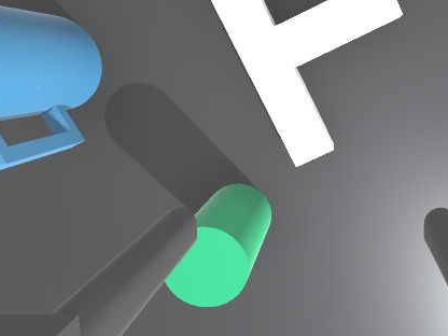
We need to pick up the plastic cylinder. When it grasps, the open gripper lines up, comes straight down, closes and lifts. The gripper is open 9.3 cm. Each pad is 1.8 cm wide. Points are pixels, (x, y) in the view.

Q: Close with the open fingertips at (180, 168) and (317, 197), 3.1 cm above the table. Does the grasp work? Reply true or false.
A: false
